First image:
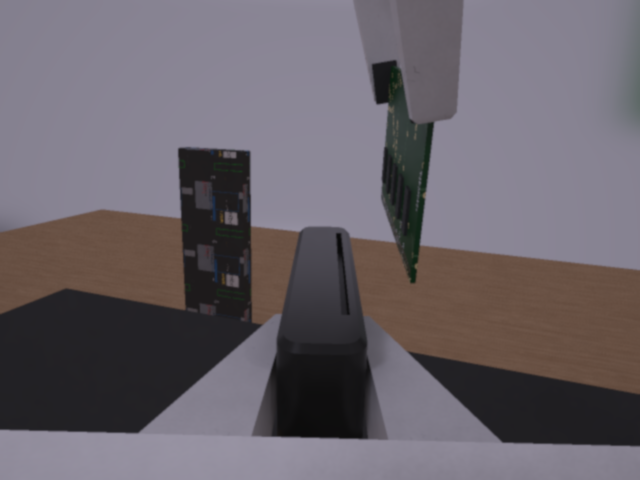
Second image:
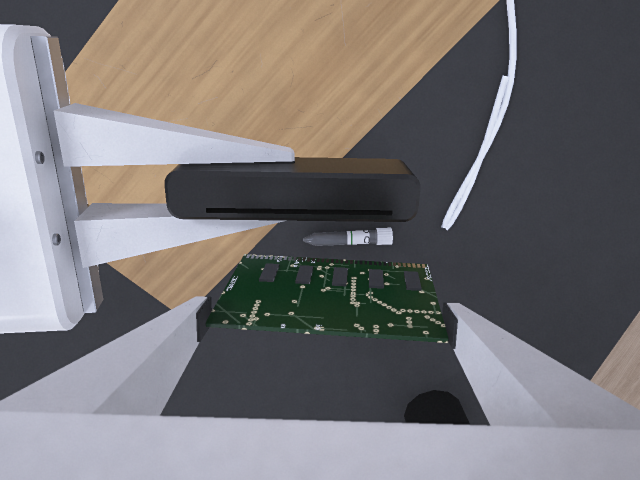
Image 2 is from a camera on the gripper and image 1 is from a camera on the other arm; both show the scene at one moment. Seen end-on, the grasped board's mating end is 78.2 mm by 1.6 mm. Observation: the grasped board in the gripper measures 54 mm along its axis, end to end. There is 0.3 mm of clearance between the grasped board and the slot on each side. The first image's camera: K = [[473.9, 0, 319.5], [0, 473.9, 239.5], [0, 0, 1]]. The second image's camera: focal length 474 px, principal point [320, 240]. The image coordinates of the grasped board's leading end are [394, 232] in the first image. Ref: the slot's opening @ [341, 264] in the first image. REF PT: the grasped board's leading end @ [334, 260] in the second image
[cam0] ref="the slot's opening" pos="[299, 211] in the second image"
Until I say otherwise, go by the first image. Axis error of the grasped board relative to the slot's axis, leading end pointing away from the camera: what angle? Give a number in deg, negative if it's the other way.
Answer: +6
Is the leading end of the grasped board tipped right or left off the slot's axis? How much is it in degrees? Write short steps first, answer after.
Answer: Leading end at [394, 232]
30 mm back along its center line: [402, 149]
If it were straight, that would be at [399, 147]
The difference has a component of 1.8 px right
At about 2.99 px/mm, that's 1.8 / 2.99 = 0.6 mm
Its tail end leans asin(0.6 / 30) = 1° that way, so its leading end points left
Answer: 1° left
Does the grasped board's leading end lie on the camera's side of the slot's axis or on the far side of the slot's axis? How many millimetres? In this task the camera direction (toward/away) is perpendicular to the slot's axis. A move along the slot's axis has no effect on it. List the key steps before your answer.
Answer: The first image: leading end at [394, 232], slot at [341, 264]
The second image: leading end at [334, 260], slot at [299, 211]
Let g be the gap along the axis, d the offset away from the first image's camera, and s the offset to the right in the first image
s ≈ 17.7 mm
In the first image it looks 12.0 mm out along the axis: 0.95 g + 0.33 d - 0.02 s = 12.0
In the second image it looks 15.7 mm across the axis (right is positive): 1.0 d - 0.07 s = 15.7
Solving: g = 7.1 mm, d = 16.9 mm
Answer: 16.9 mm to the far side
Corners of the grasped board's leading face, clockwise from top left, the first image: [381, 200], [384, 200], [414, 281], [408, 280]
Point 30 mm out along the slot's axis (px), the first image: [344, 174]
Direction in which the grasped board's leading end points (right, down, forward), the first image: [-0.03, 0.92, 0.39]
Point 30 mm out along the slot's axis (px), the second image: [298, 238]
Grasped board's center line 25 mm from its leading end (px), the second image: [330, 288]
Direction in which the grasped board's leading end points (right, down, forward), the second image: [0.09, -0.39, 0.92]
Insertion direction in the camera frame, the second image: [-0.03, -0.38, 0.92]
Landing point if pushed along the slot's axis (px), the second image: [333, 253]
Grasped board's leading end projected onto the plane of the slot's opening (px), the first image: [393, 251]
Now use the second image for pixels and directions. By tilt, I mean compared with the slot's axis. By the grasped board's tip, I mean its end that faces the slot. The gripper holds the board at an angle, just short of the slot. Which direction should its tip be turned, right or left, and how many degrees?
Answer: Left, 7 degrees
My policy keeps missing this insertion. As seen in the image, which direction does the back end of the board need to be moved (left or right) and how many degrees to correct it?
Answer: Right, 7 degrees
